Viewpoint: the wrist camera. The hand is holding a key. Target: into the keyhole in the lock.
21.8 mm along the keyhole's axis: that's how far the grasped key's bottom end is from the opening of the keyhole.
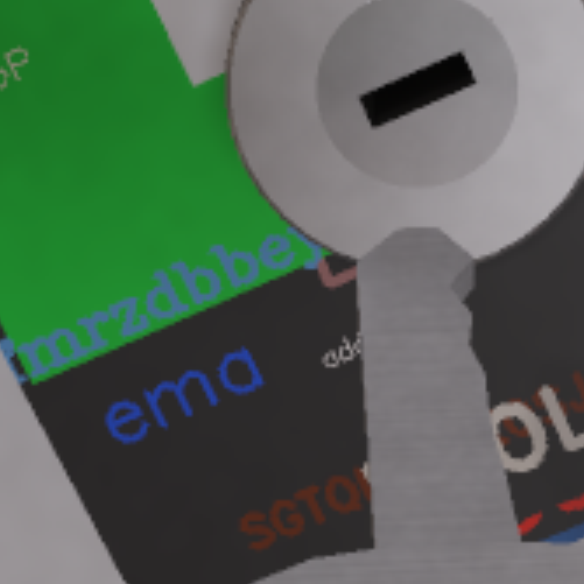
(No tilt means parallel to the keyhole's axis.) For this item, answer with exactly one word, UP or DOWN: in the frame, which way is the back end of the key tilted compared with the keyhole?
DOWN
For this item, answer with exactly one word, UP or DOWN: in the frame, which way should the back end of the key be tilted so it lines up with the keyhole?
UP
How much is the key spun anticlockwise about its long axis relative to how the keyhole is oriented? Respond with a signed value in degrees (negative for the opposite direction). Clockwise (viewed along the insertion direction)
-23.5
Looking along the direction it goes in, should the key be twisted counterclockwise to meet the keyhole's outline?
Yes.
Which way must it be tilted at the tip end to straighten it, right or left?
right
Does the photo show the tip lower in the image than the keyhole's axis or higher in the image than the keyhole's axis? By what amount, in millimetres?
lower, 4 mm
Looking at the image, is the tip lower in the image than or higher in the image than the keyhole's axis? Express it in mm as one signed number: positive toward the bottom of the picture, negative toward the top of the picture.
4
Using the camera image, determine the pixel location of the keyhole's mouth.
(417, 89)
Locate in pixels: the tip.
(417, 242)
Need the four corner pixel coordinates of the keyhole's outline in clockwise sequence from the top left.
(357, 96), (462, 50), (477, 83), (373, 129)
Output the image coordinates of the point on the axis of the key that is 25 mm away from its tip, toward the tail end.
(449, 548)
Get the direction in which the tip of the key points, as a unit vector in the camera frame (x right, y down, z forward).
[-0.08, -0.60, 0.80]
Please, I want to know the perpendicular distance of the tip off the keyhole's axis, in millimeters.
4 mm
